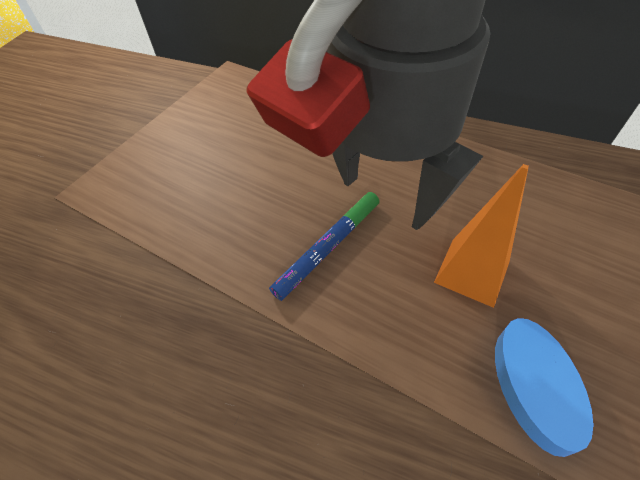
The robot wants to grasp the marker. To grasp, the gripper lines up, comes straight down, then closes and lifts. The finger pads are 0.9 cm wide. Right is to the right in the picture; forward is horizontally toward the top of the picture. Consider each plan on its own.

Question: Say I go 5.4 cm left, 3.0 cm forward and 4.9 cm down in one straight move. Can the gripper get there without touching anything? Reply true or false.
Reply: true

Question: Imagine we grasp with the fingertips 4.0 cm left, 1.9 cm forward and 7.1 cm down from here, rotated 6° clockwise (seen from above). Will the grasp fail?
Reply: No

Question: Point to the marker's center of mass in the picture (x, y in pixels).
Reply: [328, 242]

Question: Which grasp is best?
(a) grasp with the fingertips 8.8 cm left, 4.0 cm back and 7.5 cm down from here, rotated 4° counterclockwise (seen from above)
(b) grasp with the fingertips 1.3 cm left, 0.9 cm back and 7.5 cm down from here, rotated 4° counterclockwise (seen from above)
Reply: (a)

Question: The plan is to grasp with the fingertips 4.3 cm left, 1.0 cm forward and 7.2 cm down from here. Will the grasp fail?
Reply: No.

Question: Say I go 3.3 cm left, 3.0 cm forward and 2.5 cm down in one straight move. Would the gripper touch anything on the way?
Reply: No.

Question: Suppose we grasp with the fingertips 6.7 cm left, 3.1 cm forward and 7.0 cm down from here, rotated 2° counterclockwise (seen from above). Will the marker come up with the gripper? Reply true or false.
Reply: false

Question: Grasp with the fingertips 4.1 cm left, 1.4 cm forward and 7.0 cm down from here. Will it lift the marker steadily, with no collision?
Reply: Yes

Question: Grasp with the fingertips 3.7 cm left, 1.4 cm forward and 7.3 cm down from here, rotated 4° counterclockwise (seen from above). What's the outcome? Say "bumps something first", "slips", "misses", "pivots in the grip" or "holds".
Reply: holds

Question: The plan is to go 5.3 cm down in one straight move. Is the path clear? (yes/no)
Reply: yes

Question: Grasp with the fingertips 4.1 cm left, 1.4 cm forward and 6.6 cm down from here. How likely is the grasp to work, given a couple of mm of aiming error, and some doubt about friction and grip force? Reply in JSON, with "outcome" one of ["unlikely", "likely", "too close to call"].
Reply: {"outcome": "too close to call"}

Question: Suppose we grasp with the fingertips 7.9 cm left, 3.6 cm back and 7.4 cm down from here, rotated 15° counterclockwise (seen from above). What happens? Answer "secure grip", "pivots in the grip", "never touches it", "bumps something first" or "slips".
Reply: secure grip
